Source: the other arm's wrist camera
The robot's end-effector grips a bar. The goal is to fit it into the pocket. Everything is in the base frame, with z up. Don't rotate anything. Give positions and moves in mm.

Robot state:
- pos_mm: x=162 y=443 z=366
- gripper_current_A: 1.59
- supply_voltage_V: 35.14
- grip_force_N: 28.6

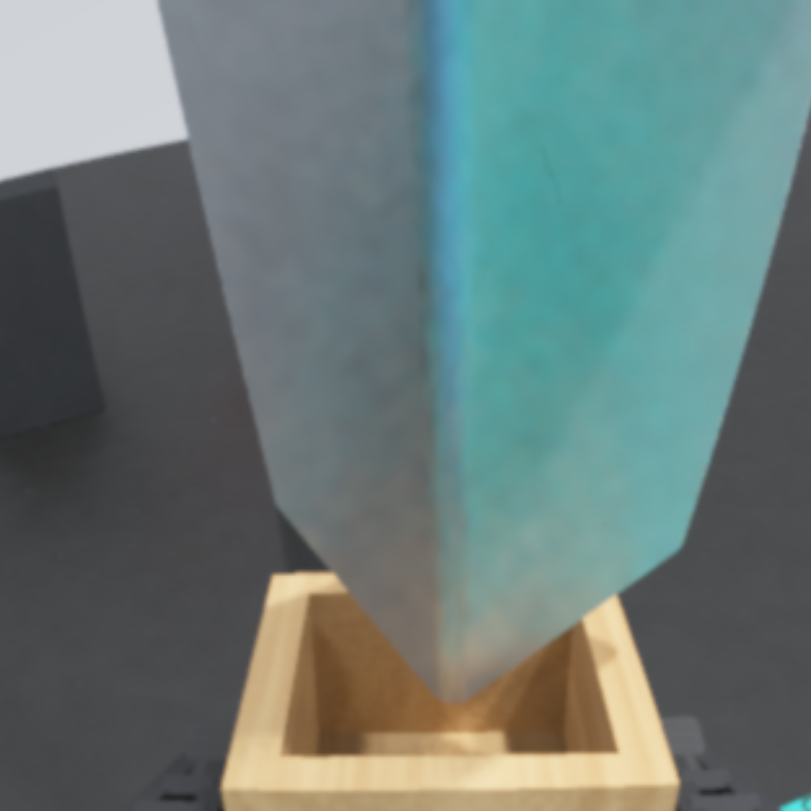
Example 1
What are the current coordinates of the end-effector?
x=162 y=443 z=366
